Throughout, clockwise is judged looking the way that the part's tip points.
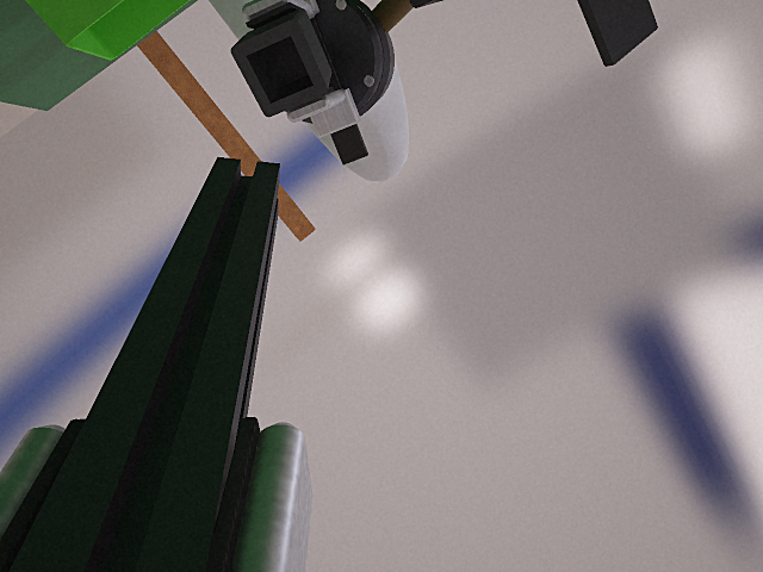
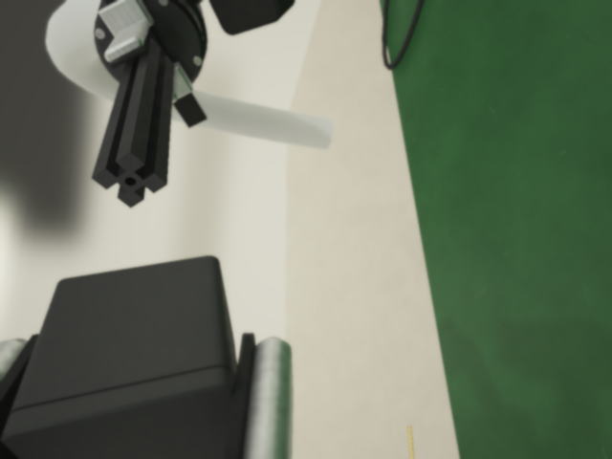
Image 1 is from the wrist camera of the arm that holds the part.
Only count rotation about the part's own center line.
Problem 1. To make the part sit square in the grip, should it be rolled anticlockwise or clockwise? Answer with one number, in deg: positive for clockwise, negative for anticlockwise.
-8
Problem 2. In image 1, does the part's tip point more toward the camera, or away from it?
away
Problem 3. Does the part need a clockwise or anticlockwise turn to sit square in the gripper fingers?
anticlockwise
